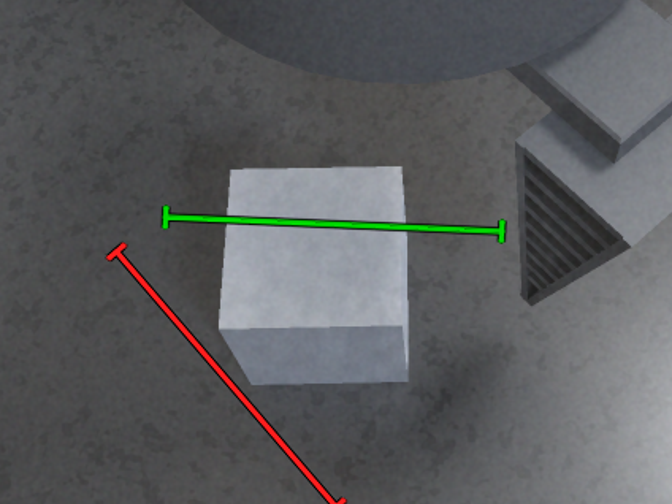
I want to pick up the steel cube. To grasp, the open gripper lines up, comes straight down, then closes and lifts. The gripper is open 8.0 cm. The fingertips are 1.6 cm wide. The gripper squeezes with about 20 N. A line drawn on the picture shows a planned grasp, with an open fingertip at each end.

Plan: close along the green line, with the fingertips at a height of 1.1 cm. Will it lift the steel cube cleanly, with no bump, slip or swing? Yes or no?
Yes
